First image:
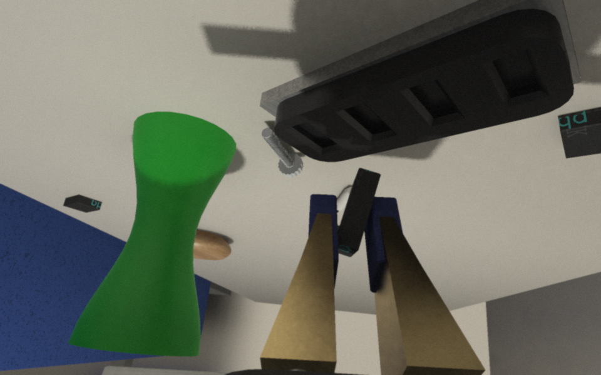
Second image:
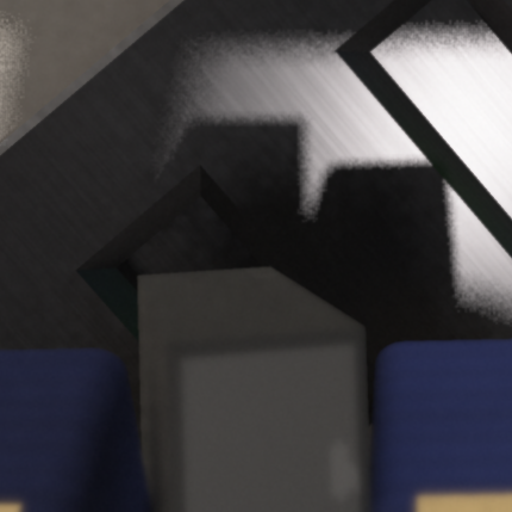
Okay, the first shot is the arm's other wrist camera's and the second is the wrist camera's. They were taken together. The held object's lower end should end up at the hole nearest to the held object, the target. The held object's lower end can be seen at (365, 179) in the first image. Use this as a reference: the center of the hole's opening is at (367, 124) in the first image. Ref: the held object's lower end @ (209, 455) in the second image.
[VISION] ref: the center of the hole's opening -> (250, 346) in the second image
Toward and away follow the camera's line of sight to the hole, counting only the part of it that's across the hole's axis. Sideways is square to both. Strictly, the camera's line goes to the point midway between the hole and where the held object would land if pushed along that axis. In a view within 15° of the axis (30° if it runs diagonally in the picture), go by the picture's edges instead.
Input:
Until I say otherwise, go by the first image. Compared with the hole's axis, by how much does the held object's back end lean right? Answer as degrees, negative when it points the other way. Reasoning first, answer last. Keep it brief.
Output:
Leading end at (365, 179)
20 mm back along its center line: (350, 228)
If it were straight, that would be at (363, 229)
The difference has a component of 12.8 px left
At about 2.76 px/mm, that's 12.8 / 2.76 = 4.6 mm
Its back end leans asin(4.6 / 20) = 13° that way, so its leading end points right
=> -13
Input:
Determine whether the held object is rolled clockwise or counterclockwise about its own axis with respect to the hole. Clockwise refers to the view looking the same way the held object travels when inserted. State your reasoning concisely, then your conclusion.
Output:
Across its leading end, its midline runs from (357, 176) to (374, 181)
Matched to the hole, that would run from (358, 178) to (373, 179)
So it's rolled about 39° clockwise
=> clockwise
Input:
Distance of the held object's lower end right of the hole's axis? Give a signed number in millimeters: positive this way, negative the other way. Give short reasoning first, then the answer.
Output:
Leading end at (365, 179), hole at (367, 124)
Gap along the axis ≈ 24.3 mm
Pushed straight in, it lands at (368, 123)
Its miss has a component of 0.6 px right
Scale that way ≈ 2.51 px/mm
Offset = 0.6 / 2.51 = 0.2 mm
=> 0.2
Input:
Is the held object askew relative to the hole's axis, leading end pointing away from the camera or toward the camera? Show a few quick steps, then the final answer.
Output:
If it were straight, the held object would be seen about 67° from end-on
It's seen about 72° from end-on
Its back end leans 72 - 67 = 5° away from the camera, so its leading end points toward the camera
=> toward
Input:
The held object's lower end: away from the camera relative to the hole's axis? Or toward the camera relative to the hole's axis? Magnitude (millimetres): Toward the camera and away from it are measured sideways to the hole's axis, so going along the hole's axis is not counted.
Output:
0.2 mm toward
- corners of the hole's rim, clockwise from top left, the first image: (342, 113), (362, 106), (391, 134), (372, 138)
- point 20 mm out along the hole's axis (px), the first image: (365, 169)
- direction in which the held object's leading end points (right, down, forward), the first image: [0.32, -0.92, 0.24]
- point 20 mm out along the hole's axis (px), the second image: (221, 428)
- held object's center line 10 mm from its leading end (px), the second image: (226, 499)
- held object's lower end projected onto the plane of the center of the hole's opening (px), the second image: (247, 349)
